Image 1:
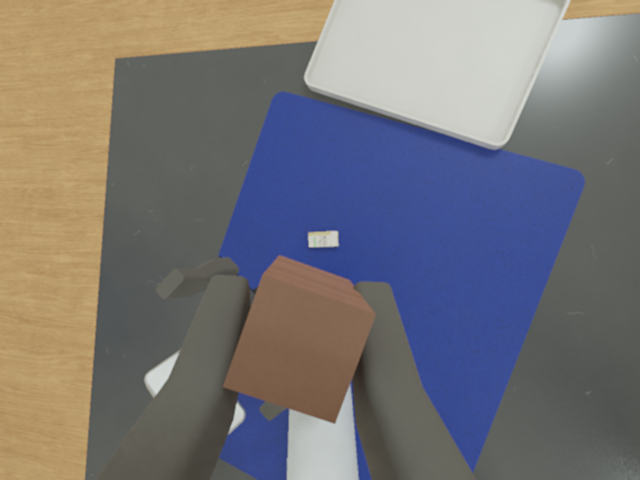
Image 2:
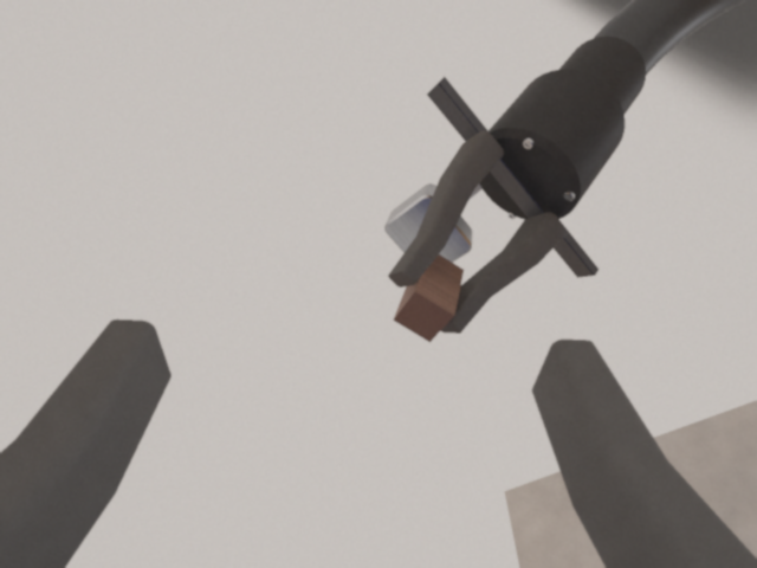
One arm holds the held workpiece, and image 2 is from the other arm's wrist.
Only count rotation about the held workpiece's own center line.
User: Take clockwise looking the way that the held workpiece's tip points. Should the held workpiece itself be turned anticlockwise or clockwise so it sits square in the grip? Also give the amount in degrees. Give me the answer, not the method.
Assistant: anticlockwise, 17°
